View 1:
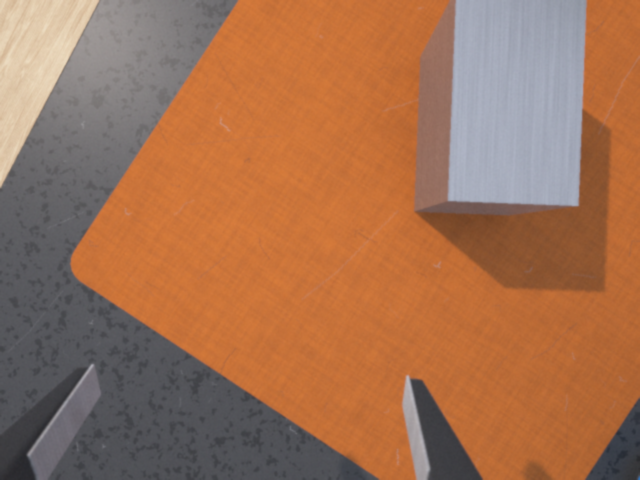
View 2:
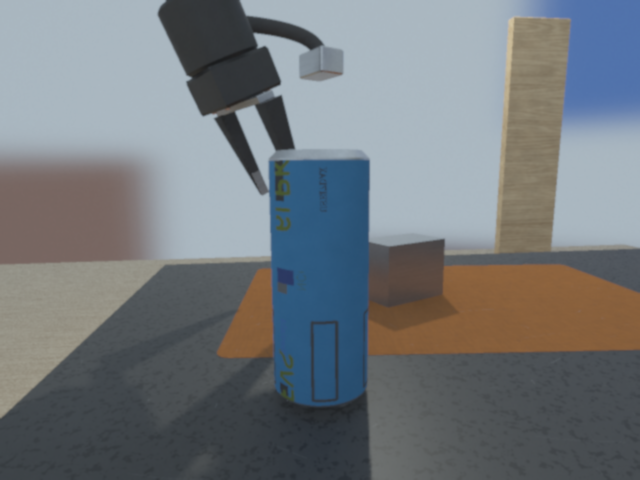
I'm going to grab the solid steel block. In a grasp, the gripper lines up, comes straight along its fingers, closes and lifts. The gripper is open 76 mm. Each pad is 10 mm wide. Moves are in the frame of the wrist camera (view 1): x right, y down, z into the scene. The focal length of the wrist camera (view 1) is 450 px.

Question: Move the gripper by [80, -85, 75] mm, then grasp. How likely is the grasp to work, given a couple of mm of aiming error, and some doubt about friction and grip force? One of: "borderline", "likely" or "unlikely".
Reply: likely

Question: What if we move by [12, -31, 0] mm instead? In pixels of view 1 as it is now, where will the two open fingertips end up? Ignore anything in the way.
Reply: [146, 253] and [452, 263]

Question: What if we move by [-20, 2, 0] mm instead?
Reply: [19, 386] and [325, 397]

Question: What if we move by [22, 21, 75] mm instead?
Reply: [240, 372] and [423, 379]

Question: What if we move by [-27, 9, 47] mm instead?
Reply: [86, 362] and [301, 370]
